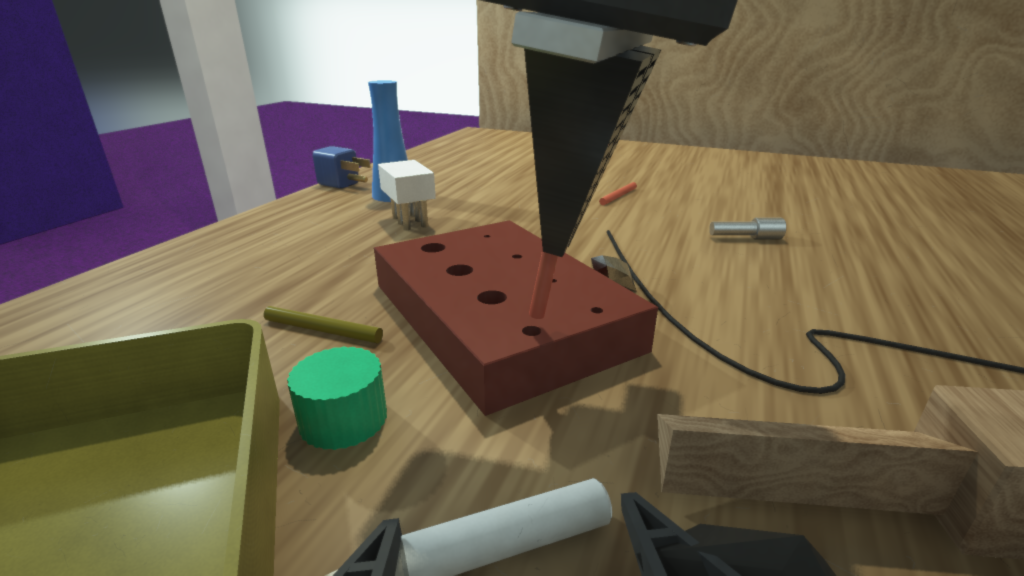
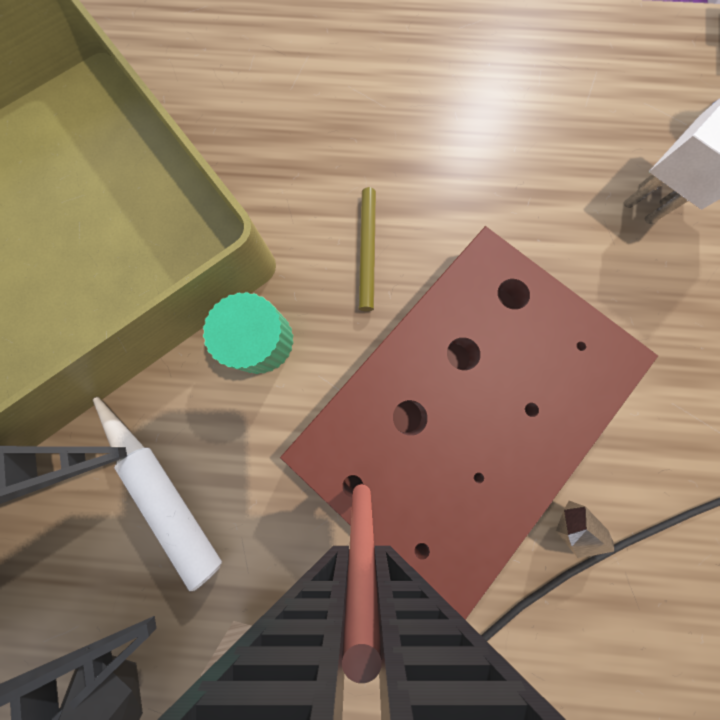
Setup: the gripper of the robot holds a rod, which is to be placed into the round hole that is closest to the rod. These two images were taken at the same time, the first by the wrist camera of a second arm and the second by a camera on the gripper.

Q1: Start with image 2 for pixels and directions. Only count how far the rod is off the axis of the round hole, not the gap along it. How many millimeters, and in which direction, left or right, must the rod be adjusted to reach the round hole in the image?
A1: 3.0 mm, left

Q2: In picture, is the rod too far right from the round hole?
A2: Yes

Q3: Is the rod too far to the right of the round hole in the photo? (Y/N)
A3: Y

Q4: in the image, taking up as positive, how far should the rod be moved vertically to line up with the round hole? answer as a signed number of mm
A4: +0.9 mm

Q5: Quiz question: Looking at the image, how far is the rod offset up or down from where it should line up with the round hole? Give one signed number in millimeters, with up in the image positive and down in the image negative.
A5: -0.9 mm

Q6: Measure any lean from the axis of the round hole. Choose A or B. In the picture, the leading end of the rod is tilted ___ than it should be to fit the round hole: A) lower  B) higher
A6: B

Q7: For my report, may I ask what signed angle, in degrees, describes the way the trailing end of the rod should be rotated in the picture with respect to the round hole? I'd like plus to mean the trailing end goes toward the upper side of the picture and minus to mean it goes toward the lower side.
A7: +9°
